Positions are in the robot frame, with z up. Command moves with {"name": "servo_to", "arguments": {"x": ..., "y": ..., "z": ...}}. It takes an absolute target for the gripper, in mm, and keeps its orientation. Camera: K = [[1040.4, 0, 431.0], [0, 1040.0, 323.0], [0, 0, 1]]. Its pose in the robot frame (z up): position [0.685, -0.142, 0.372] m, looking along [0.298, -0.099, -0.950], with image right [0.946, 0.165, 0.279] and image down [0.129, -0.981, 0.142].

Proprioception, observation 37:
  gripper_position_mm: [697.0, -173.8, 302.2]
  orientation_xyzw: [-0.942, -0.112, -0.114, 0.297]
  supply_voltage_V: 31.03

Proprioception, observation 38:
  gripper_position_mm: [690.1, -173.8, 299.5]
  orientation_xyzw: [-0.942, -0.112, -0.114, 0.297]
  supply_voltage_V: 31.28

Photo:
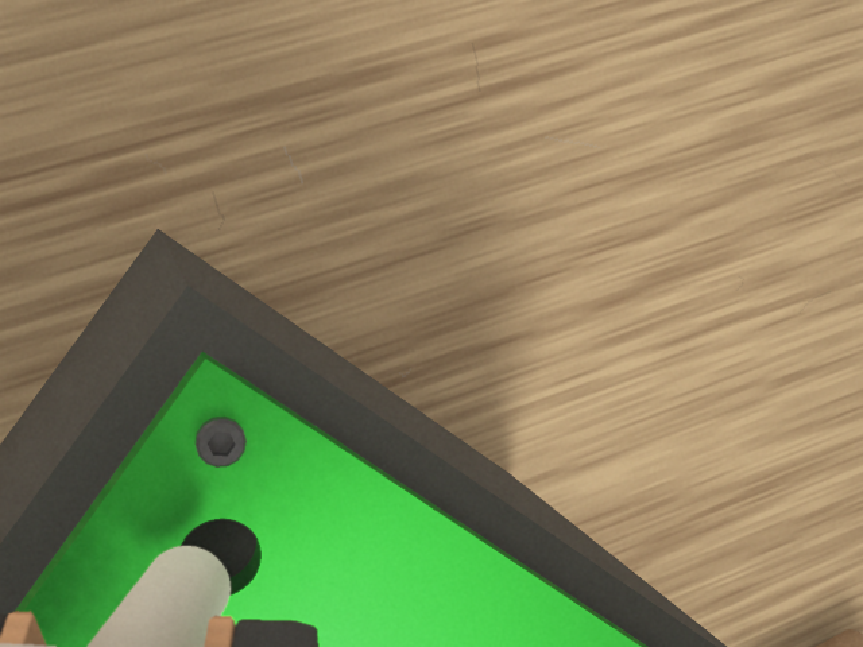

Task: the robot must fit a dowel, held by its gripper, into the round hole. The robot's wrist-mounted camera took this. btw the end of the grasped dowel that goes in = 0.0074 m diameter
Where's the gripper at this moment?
[690.1, -173.8, 299.5]
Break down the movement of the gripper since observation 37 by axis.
[-6.9, 0.0, -2.7]
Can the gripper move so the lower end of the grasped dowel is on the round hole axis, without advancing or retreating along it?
{"name": "servo_to", "arguments": {"x": 693.4, "y": -173.5, "z": 299.5}}
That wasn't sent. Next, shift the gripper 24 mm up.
{"name": "servo_to", "arguments": {"x": 690.1, "y": -173.8, "z": 323.5}}
